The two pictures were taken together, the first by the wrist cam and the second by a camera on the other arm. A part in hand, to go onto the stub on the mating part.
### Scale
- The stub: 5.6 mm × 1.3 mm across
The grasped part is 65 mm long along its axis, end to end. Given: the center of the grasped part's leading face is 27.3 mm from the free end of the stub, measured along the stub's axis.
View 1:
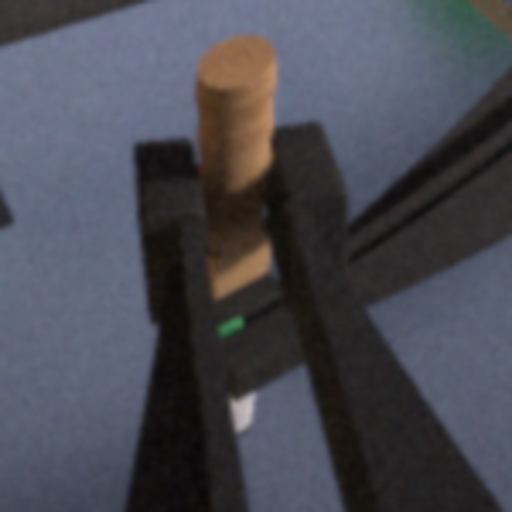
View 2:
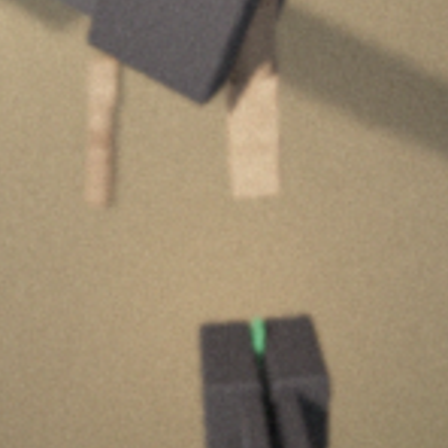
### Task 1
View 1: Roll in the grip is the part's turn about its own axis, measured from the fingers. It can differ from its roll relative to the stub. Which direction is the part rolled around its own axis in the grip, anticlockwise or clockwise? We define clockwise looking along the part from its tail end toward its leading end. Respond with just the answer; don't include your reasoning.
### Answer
Anticlockwise
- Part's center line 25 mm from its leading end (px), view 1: [233, 209]
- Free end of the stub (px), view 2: [258, 327]
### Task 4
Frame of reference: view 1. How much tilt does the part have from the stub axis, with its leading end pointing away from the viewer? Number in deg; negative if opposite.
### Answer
0
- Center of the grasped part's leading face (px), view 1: [231, 272]
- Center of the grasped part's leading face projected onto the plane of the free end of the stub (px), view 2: [257, 327]
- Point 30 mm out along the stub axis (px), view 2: [254, 164]
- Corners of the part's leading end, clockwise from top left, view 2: [228, 166], [271, 162], [280, 195], [234, 199]
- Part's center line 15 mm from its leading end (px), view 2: [250, 86]
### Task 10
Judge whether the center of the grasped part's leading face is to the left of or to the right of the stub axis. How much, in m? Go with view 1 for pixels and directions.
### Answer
0.0000 m
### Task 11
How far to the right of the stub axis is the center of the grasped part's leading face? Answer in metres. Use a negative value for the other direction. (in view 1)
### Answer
0.0000
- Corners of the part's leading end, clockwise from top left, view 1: [193, 273], [248, 244], [269, 271], [213, 301]
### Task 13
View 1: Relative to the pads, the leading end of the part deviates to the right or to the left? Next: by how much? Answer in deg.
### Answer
0 degrees
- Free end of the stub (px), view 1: [229, 325]
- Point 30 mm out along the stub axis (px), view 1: [231, 265]
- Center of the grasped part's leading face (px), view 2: [253, 180]
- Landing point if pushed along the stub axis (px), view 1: [229, 326]
